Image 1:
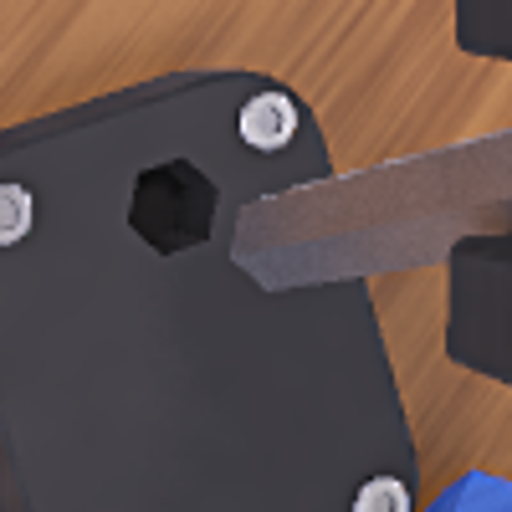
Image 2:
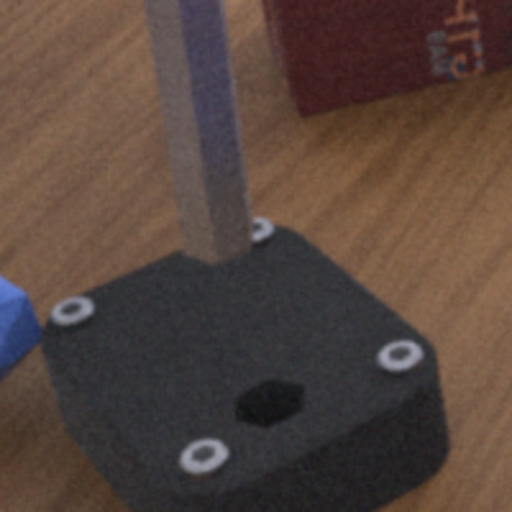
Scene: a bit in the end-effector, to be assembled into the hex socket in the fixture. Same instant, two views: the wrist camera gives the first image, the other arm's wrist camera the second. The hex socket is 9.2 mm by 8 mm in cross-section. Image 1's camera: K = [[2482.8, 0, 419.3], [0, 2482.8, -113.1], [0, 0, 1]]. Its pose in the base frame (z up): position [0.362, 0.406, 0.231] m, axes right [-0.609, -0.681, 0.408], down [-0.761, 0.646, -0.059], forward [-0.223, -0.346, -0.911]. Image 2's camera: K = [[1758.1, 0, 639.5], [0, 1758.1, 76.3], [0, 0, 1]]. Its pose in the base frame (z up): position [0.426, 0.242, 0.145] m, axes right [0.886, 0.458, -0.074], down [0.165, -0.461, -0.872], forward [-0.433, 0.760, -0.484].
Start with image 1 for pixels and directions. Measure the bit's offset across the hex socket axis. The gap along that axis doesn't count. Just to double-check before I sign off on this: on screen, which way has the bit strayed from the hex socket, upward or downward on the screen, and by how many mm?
Downward, 1.2 mm

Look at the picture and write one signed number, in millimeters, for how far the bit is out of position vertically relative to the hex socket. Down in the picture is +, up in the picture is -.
+1.2 mm

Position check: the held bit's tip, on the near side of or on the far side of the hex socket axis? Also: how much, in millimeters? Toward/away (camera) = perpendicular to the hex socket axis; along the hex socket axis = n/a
1.7 mm to the far side

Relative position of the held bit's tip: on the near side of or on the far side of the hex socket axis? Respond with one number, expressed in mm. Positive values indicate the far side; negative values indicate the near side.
1.7

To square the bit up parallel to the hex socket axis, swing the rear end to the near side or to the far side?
far side

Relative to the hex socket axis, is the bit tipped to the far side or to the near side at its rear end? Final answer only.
near side

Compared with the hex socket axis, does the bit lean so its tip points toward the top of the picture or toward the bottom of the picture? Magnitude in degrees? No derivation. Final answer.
7 degrees down

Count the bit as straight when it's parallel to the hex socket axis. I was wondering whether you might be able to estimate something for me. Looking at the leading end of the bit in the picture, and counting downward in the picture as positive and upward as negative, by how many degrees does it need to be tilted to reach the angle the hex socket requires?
-7°

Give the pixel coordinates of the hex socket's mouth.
(173, 206)

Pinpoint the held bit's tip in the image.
(275, 240)

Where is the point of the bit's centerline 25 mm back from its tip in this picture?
(375, 218)

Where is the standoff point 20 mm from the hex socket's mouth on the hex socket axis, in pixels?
(249, 220)

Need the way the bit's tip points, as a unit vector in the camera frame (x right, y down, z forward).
[-0.35, 0.20, 0.92]

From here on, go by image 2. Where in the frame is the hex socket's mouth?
(269, 403)

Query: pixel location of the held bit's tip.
(219, 243)

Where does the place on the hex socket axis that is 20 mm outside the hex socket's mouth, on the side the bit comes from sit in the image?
(238, 264)

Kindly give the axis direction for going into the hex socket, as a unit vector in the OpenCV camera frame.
[0.07, 0.87, 0.48]

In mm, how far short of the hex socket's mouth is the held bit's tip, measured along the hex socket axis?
22.3 mm

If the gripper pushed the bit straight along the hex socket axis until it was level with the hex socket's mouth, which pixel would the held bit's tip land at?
(255, 398)

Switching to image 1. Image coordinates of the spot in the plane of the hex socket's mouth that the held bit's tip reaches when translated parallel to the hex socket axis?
(188, 223)
